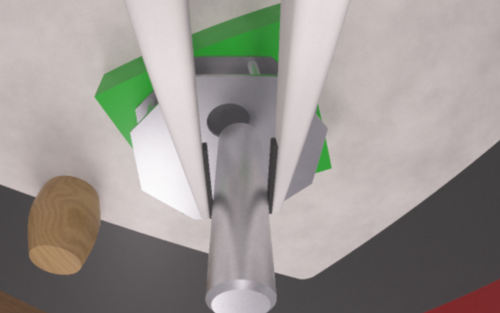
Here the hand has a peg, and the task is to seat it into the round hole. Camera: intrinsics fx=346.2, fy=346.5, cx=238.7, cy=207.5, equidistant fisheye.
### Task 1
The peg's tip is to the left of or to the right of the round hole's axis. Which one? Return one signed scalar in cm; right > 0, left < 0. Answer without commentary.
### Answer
+0.5
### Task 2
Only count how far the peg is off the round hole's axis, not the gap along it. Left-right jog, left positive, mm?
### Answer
5 mm
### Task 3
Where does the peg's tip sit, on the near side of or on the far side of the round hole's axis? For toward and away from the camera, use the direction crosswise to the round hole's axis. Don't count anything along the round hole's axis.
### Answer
Far side
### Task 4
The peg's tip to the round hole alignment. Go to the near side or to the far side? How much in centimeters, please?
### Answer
0.8 cm to the near side
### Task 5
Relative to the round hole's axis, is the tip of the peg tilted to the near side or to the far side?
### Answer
Far side
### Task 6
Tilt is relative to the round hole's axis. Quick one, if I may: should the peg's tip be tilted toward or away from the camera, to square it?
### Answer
Toward
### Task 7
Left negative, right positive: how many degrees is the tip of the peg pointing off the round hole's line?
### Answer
4.6°
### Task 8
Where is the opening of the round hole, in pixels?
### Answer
[228, 121]
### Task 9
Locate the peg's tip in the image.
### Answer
[240, 139]
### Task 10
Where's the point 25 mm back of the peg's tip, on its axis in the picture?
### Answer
[240, 167]
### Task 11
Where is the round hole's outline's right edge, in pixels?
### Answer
[250, 118]
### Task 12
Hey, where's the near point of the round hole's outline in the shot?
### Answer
[225, 103]
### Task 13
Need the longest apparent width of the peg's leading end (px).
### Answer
35
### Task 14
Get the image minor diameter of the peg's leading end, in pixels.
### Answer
30
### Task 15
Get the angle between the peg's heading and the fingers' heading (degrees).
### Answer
81.4
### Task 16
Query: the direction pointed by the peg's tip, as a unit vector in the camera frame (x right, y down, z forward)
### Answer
[0.00, -0.67, 0.75]
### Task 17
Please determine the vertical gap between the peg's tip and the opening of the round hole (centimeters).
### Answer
0.7
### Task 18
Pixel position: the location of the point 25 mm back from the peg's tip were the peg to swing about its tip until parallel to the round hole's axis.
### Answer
[245, 173]
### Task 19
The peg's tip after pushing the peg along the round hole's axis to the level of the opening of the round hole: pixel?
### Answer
[238, 131]
